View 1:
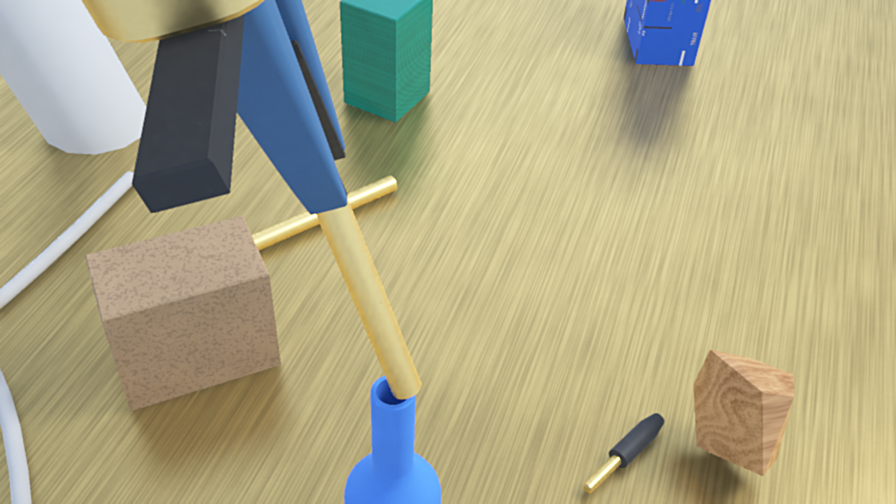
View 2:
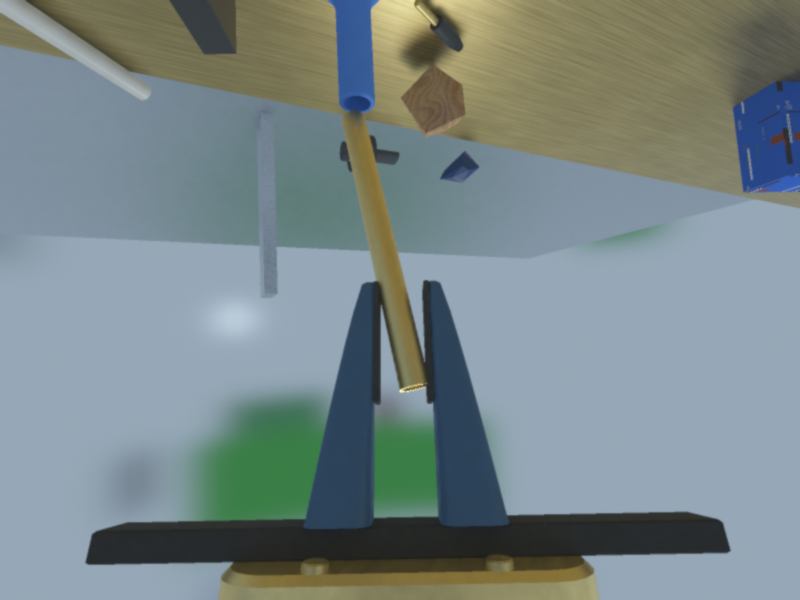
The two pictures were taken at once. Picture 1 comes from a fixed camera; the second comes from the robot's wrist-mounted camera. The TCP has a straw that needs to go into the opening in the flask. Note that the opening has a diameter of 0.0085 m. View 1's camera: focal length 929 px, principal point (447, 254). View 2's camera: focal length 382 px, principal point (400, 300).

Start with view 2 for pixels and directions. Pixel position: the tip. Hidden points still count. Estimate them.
(353, 119)
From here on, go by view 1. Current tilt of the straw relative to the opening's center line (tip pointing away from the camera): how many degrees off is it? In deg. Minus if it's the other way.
-8.7
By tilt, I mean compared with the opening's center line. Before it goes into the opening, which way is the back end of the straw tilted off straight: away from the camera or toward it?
The back end is tilted 8.7° away from the camera.
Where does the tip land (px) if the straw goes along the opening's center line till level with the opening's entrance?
(406, 396)
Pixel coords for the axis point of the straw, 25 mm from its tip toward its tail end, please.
(375, 311)
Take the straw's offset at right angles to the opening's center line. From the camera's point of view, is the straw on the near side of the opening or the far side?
The near side.
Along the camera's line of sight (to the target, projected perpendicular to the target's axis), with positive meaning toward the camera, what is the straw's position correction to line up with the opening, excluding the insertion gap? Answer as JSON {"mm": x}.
{"mm": -1.4}
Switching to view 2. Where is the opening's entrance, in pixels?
(357, 104)
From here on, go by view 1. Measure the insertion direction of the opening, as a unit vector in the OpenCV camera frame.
[-0.04, 0.72, 0.69]
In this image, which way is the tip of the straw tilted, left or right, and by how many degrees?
Right, 17.5 degrees
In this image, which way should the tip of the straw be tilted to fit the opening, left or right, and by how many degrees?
Left, 17.5 degrees
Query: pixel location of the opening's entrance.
(393, 391)
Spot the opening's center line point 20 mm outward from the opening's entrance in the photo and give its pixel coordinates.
(393, 338)
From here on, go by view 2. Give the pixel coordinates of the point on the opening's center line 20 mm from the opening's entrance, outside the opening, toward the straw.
(359, 166)
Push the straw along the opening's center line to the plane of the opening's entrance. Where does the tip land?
(353, 110)
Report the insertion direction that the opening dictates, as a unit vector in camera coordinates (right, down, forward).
[-0.05, -1.00, 0.08]
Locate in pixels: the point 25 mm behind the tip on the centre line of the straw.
(367, 182)
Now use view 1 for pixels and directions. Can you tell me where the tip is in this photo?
(406, 388)
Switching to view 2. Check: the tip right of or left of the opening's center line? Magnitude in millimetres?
1.4 mm left
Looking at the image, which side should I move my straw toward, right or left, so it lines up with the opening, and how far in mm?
Right, 1.4 mm
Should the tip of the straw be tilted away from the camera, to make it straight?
No
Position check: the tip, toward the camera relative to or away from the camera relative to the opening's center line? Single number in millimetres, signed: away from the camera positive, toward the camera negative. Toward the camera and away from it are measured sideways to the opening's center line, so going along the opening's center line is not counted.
3.4
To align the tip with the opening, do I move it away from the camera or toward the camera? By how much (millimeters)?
3.4 mm toward
